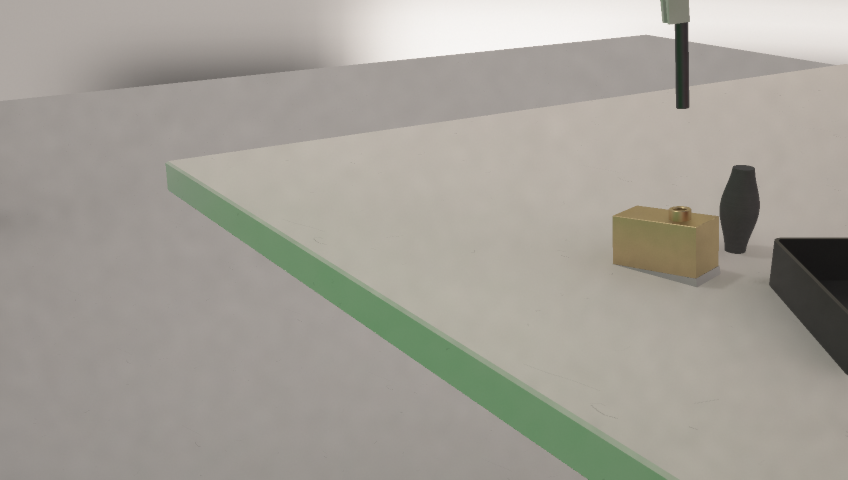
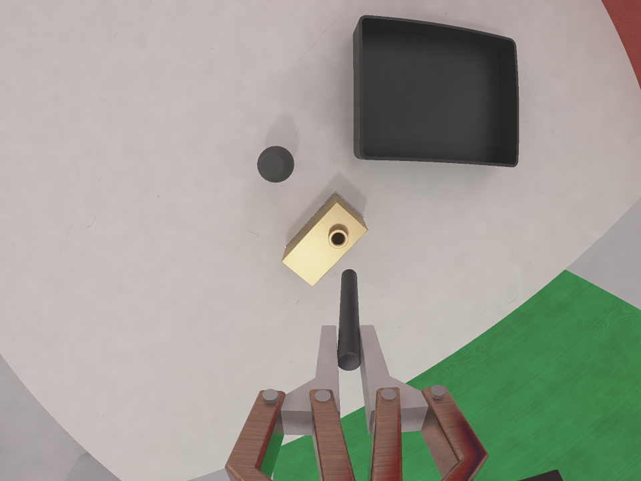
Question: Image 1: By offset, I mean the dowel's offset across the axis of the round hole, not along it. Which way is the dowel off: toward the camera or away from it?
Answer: Toward the camera, 3 mm.
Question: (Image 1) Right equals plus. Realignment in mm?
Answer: -1 mm
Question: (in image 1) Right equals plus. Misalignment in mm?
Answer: 1 mm
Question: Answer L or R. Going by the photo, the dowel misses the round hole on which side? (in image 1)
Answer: R
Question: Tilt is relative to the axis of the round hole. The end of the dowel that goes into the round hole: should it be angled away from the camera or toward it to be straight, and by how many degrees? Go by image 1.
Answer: Away from the camera, 4°
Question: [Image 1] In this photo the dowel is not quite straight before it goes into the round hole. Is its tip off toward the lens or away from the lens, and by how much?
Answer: Toward the lens, 4°
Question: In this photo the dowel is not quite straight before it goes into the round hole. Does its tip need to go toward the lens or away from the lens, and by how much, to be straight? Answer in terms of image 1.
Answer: Away from the lens, 4°
